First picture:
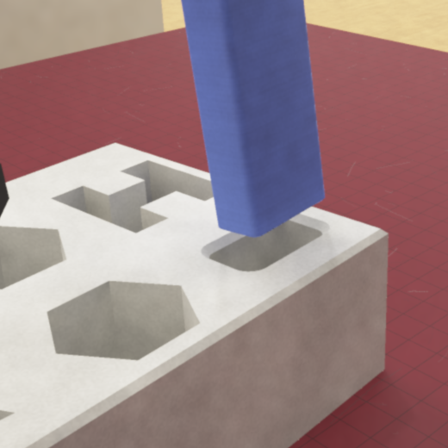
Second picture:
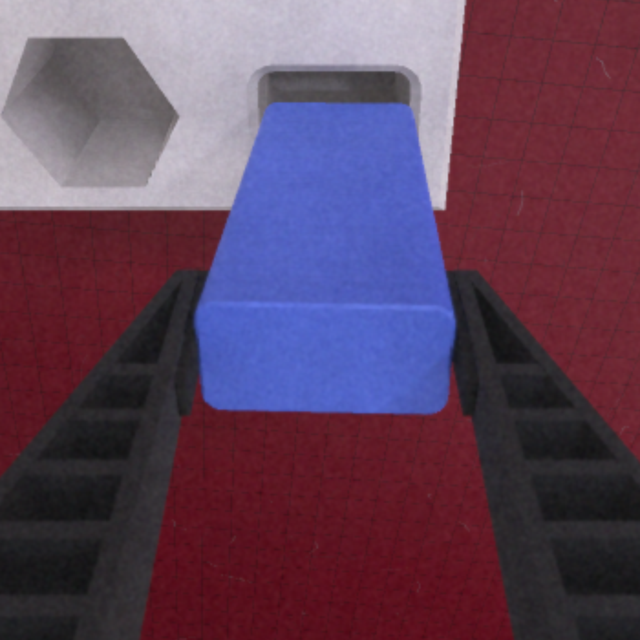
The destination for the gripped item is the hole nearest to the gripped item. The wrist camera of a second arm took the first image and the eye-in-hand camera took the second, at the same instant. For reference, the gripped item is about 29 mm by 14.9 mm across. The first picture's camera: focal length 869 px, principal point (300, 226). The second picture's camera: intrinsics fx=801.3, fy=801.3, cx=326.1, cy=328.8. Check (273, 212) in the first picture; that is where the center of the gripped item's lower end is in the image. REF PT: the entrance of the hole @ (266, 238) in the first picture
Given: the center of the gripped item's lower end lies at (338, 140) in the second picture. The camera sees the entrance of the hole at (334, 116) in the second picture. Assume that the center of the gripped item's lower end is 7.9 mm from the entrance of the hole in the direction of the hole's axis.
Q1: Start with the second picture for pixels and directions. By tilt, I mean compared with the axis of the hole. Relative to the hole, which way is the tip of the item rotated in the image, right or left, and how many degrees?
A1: Right, 2 degrees
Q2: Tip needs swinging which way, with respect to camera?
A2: Toward the camera.
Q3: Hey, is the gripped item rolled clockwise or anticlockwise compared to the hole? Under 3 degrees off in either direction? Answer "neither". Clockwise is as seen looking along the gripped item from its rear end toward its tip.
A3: neither
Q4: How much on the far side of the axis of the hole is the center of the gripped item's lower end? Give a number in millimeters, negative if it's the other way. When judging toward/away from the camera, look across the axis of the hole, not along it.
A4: 2
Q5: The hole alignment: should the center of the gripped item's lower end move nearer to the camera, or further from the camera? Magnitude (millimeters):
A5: 2 mm nearer
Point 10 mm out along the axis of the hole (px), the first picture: (265, 204)
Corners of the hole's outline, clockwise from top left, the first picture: (202, 251), (280, 210), (327, 226), (251, 270)
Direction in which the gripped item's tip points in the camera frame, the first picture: [0.11, 0.91, 0.41]
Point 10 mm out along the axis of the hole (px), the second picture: (334, 136)
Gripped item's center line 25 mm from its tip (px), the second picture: (335, 186)
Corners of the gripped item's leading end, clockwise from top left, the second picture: (264, 101), (414, 103), (410, 176), (267, 174)
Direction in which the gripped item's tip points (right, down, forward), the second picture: [0.03, -0.52, 0.85]
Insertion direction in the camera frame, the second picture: [0.00, -0.60, 0.80]
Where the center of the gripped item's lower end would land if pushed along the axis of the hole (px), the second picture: (338, 124)
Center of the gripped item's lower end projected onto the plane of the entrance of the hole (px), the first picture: (273, 239)
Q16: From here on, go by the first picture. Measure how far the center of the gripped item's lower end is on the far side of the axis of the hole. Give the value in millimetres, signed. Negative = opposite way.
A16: 0
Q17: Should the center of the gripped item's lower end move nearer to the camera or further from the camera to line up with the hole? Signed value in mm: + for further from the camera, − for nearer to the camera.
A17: 0
